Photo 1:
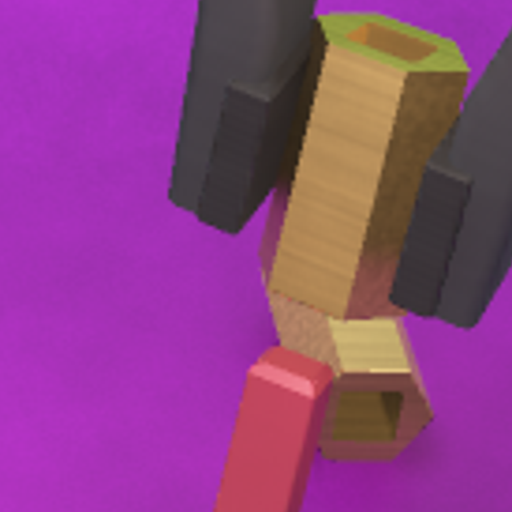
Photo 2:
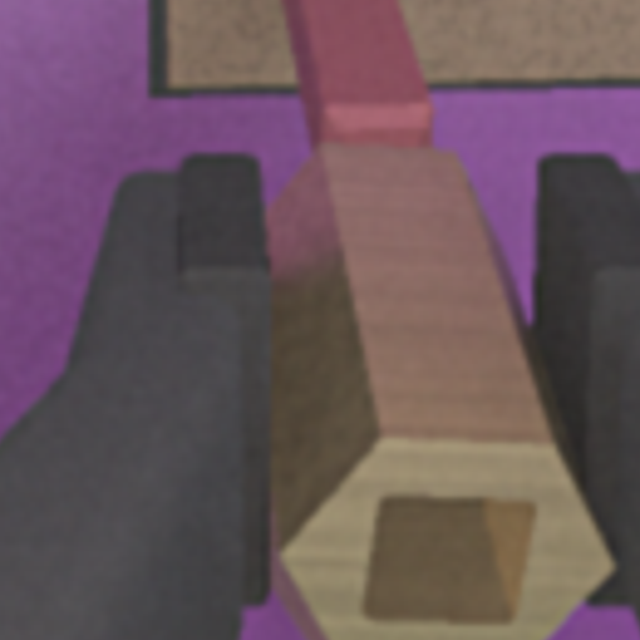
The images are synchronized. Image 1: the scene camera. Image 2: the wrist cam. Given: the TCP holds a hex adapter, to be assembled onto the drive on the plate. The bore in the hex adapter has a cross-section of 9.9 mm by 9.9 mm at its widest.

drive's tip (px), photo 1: (294, 362)
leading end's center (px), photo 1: (330, 286)
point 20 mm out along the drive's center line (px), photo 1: (329, 223)
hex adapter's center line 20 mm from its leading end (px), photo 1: (366, 143)
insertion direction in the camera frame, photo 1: [-0.19, 0.96, 0.22]
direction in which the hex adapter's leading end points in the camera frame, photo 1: [-0.19, 0.96, 0.22]
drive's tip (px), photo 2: (379, 162)
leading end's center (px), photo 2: (373, 244)
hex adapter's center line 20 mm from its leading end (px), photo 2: (412, 412)
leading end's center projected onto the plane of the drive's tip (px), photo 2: (354, 163)
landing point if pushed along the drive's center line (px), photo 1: (309, 368)
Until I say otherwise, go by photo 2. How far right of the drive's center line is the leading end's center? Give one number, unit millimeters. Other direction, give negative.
-2.1
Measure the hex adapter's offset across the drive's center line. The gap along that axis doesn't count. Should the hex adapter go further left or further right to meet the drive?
right
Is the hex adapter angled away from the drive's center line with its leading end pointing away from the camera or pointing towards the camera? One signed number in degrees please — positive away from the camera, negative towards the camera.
0.0
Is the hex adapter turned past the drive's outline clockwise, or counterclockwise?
clockwise
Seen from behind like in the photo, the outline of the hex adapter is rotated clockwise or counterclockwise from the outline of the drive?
clockwise
